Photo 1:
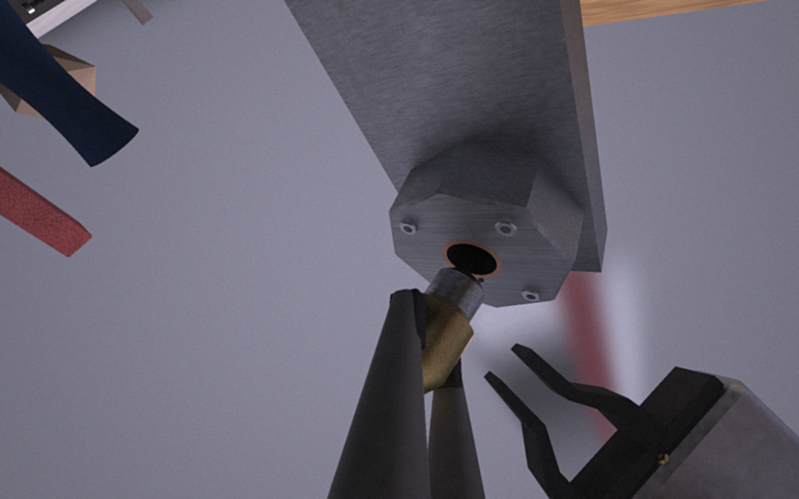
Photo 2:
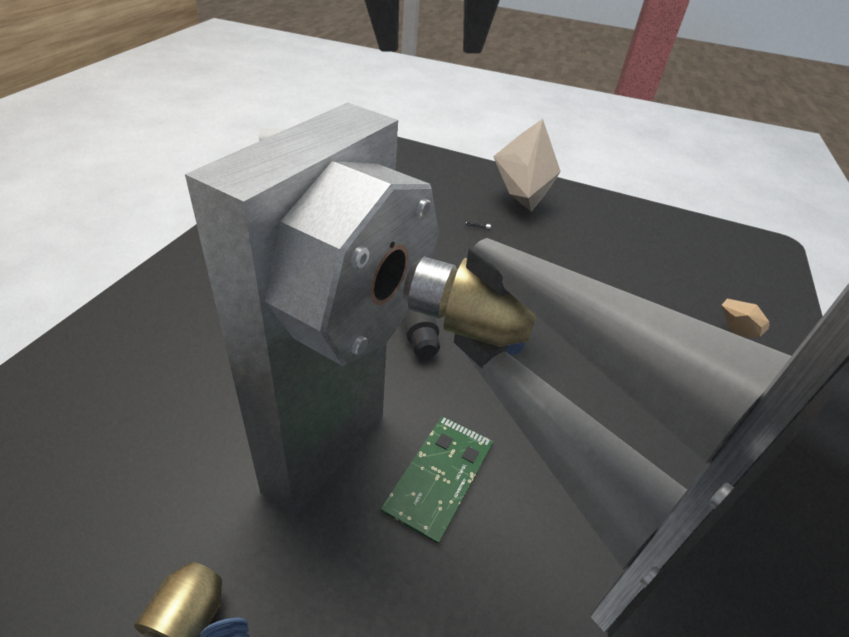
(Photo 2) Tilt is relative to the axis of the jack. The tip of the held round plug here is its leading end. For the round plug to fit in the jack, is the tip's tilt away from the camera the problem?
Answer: No
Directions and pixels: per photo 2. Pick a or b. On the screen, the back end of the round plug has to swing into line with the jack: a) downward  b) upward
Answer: a
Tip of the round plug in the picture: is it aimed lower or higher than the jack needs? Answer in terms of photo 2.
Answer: lower
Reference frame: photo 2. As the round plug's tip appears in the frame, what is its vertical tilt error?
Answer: Tip tilted down
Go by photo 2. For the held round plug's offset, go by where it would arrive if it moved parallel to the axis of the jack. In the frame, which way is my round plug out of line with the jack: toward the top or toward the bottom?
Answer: top
